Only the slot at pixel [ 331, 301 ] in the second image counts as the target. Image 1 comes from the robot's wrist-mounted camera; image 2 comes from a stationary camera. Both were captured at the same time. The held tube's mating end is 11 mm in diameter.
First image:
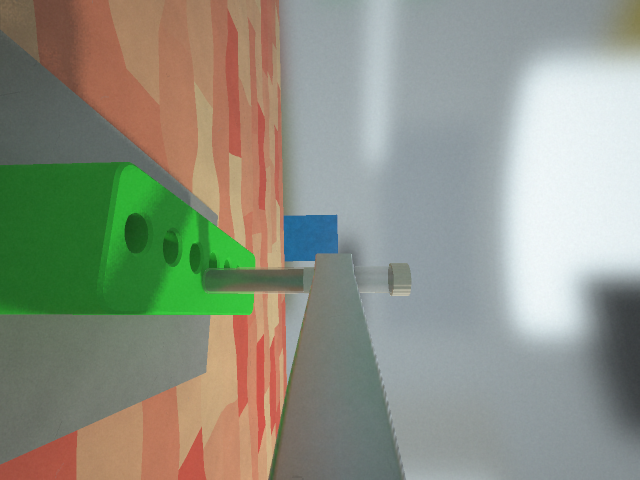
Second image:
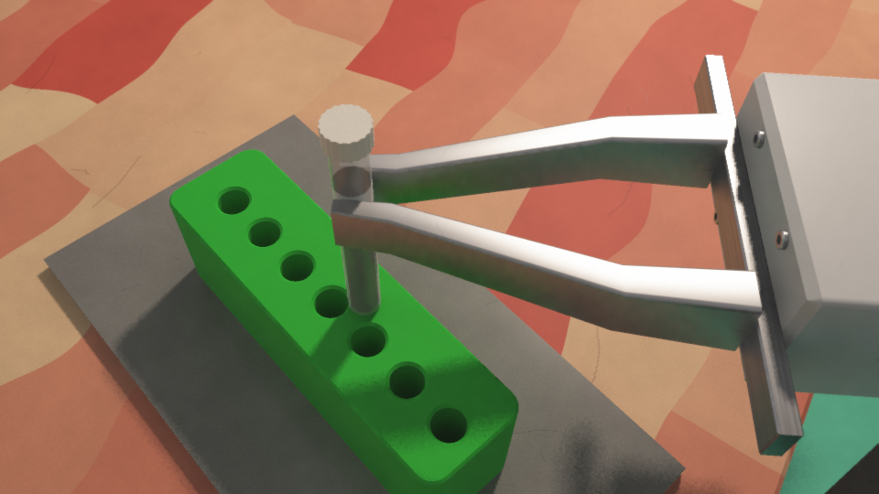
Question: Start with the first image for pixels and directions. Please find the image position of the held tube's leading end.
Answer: (206, 280)
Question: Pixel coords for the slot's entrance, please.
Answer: (214, 264)
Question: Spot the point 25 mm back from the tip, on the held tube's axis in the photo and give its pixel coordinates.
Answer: (264, 280)
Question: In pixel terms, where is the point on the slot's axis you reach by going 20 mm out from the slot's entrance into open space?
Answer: (257, 264)
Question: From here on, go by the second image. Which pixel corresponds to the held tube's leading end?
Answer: (364, 302)
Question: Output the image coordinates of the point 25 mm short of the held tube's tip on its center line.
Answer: (360, 261)
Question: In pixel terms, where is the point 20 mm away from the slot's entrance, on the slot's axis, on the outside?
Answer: (325, 268)
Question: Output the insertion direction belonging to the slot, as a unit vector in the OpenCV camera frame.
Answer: [-0.02, 0.58, 0.82]
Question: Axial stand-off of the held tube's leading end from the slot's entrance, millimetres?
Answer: 0.1 mm
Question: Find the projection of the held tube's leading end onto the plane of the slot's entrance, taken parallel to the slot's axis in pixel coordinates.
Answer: (364, 303)
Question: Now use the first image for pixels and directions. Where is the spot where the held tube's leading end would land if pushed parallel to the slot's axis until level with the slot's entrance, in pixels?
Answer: (206, 280)
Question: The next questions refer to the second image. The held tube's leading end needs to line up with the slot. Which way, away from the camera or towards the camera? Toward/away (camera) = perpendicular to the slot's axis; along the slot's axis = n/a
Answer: Away
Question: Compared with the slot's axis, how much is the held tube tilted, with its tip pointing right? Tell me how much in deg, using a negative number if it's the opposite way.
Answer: 0
